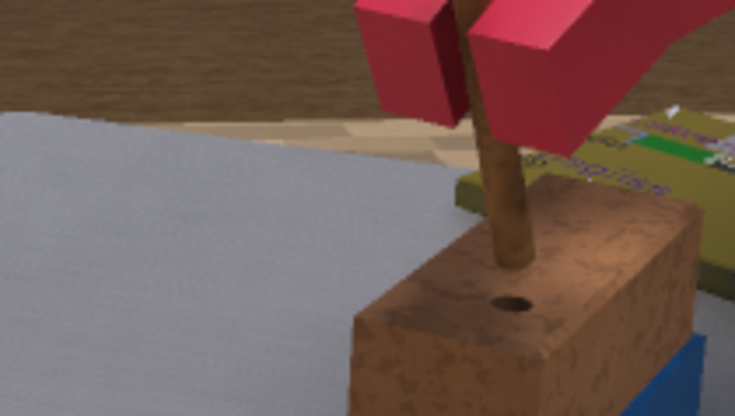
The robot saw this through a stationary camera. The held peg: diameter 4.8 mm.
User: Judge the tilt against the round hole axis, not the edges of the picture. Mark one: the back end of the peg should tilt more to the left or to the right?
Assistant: right
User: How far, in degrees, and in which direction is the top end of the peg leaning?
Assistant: 11° to the left
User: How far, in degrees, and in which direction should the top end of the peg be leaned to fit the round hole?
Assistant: 11° to the right
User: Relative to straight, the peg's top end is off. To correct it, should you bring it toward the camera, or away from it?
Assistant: away
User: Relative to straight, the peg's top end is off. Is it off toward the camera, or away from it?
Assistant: toward
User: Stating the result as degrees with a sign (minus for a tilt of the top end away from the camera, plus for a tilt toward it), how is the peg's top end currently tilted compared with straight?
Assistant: +18°
